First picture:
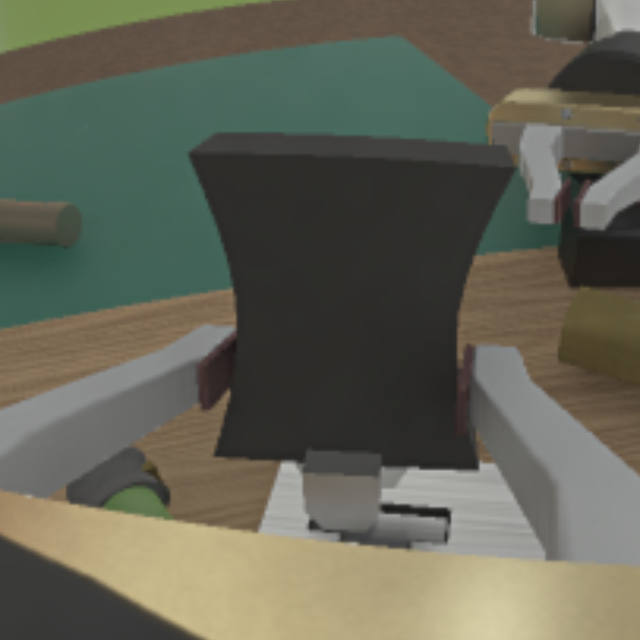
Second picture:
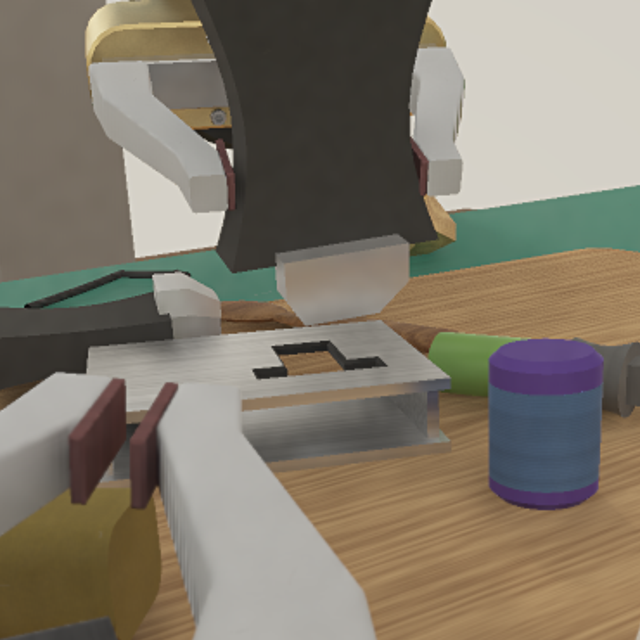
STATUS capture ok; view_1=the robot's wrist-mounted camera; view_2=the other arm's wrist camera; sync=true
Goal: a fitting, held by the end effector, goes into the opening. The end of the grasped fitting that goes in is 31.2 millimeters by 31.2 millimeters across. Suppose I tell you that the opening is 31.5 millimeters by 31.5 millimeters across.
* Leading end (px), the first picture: (348, 500)
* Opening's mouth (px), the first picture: (371, 558)
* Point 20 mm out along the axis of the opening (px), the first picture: (365, 503)
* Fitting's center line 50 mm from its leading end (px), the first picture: (349, 286)
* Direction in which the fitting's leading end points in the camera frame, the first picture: [-0.10, 0.86, 0.50]
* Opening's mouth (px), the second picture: (311, 357)
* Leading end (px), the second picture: (330, 305)
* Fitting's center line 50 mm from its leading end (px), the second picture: (319, 105)
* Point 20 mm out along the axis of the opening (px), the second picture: (306, 282)
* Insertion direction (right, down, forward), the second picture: [0.05, 0.94, 0.33]
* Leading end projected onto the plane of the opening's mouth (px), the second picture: (333, 359)
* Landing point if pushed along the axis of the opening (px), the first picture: (354, 539)
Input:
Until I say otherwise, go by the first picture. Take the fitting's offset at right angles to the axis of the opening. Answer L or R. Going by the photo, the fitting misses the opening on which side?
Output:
L
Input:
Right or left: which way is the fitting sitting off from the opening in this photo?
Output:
left
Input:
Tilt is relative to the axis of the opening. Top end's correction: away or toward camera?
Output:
toward
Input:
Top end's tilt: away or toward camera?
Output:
away
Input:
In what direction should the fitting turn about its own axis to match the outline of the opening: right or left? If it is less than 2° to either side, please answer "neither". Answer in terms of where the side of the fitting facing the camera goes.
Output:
Left
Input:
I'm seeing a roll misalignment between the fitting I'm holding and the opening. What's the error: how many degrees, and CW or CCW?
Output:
7° CCW
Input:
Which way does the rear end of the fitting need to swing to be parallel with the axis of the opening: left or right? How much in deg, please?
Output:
Left, 5°
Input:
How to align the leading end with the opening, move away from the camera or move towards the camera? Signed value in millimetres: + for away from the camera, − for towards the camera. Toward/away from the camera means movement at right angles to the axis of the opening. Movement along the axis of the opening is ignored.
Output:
-6
